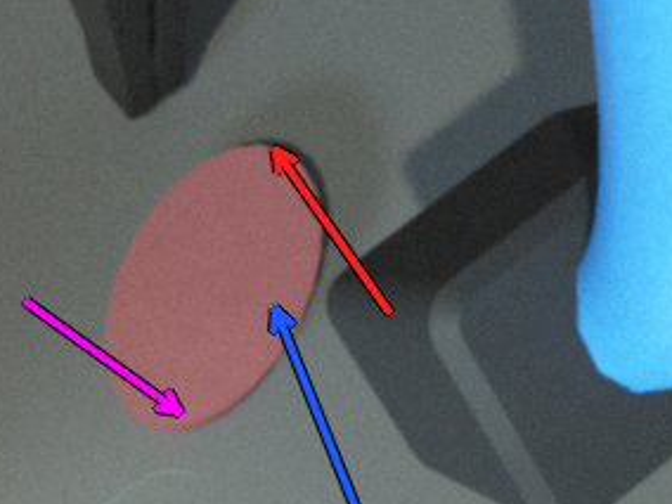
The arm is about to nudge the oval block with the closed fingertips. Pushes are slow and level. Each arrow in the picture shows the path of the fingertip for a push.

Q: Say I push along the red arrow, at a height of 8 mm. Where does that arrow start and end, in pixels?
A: From [388, 311] to [275, 149]

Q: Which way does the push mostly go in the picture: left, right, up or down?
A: up

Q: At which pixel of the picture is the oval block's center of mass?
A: [214, 291]

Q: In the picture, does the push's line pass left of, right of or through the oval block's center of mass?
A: Right of it

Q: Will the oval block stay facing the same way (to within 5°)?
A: No.
